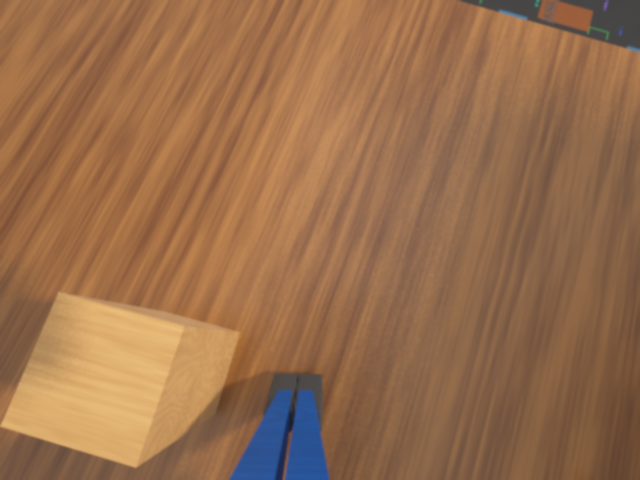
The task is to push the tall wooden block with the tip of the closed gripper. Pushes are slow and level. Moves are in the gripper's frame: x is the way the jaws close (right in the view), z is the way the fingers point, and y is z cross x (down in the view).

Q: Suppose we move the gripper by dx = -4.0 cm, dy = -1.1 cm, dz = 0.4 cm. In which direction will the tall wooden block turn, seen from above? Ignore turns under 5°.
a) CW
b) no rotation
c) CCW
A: c

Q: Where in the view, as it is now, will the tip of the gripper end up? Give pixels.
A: (205, 351)

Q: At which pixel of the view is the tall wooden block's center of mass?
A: (153, 366)
